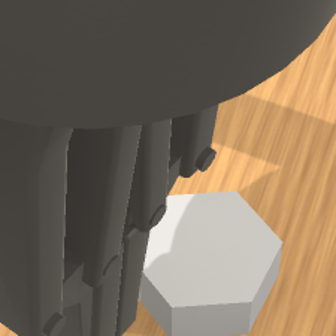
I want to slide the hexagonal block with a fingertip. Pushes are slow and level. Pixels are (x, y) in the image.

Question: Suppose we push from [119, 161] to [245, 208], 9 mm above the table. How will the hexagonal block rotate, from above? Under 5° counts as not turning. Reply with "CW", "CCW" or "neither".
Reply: CW
